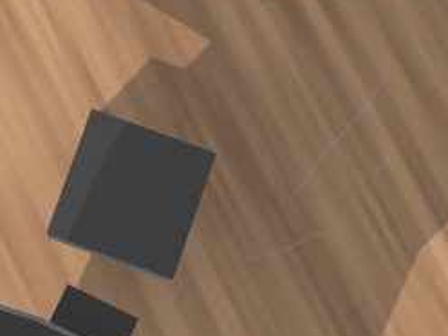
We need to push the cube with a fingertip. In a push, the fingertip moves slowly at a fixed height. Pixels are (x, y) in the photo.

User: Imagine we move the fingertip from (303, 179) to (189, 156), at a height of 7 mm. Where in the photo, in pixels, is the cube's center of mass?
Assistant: (128, 197)

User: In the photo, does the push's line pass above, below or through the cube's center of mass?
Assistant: Above it

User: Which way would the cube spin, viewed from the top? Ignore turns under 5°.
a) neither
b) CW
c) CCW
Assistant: c
